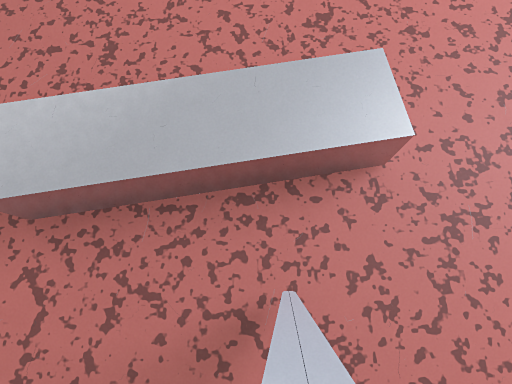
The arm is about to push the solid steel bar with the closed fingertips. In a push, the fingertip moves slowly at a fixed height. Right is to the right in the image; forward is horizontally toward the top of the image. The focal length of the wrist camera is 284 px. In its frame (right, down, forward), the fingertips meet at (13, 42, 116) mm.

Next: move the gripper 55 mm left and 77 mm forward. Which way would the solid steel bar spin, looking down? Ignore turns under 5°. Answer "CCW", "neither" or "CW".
CW

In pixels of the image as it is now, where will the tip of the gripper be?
(172, 131)

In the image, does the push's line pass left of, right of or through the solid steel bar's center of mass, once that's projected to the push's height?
Left of it
